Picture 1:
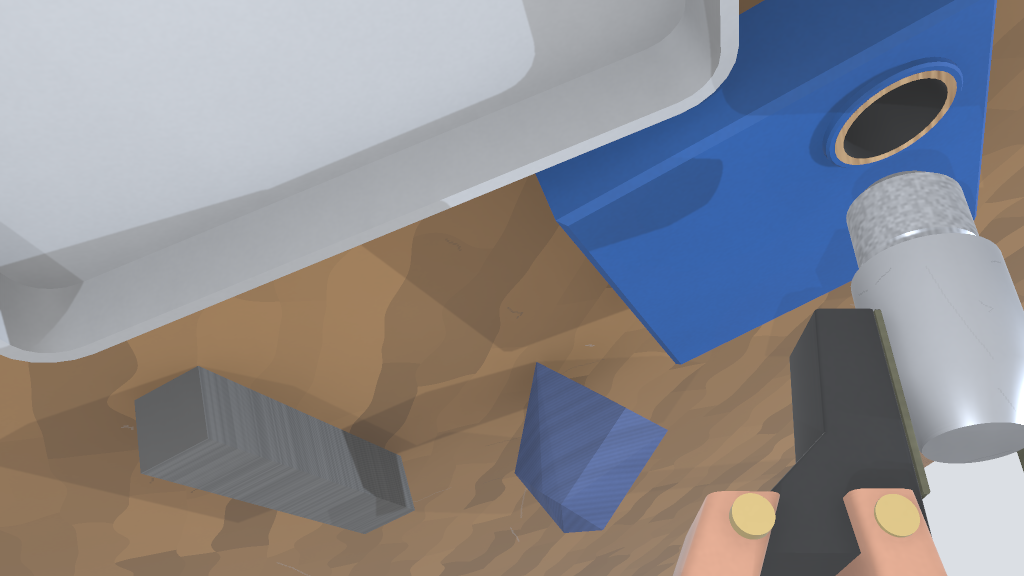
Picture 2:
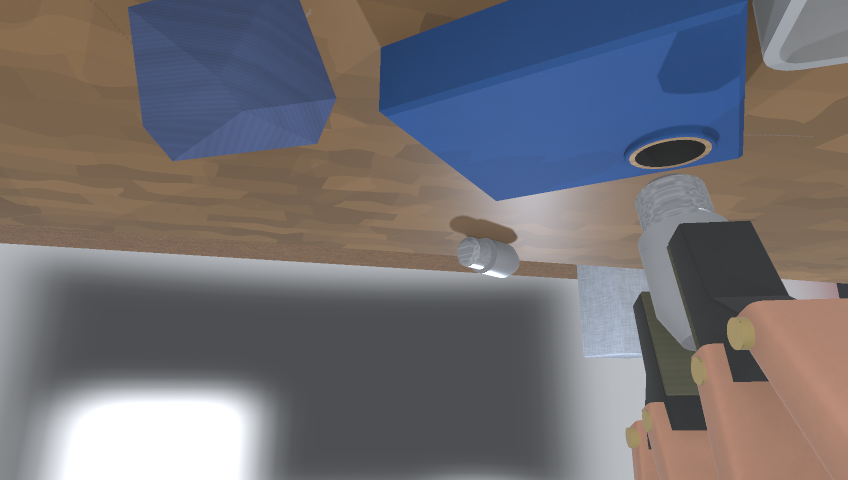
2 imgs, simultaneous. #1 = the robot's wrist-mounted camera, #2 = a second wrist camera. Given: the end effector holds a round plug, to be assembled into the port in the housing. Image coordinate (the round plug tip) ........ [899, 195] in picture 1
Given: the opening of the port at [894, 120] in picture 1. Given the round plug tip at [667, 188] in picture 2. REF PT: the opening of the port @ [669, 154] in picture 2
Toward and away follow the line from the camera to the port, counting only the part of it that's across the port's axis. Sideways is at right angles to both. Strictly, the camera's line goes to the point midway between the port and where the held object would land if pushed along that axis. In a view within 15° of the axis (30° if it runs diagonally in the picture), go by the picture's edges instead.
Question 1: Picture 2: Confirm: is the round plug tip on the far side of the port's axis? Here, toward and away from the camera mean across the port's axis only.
No

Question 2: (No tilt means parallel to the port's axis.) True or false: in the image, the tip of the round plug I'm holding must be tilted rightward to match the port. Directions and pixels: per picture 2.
True

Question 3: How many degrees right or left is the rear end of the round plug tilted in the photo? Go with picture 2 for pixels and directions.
8° right.

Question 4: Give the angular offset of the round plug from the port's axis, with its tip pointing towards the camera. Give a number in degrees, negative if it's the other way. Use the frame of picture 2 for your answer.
-17

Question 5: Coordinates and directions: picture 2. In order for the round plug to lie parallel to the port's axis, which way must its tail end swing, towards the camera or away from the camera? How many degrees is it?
17° away

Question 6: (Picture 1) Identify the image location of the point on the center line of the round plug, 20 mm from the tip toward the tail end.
[936, 313]

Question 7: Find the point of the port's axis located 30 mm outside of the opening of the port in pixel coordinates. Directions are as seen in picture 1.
[1017, 281]

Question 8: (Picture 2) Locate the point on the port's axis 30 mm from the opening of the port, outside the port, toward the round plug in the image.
[684, 271]

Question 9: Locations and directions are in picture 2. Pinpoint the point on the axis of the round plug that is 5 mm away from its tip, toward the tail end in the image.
[672, 205]

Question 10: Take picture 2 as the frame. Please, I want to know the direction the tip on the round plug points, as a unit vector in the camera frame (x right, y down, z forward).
[0.01, -0.83, 0.55]

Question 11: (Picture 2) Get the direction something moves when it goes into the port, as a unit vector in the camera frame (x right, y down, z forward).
[0.00, -0.96, 0.26]

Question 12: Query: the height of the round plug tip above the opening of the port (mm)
10.8

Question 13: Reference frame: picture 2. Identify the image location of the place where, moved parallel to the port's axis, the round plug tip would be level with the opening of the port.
[661, 146]

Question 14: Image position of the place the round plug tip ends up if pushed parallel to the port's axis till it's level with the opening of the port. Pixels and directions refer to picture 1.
[861, 142]
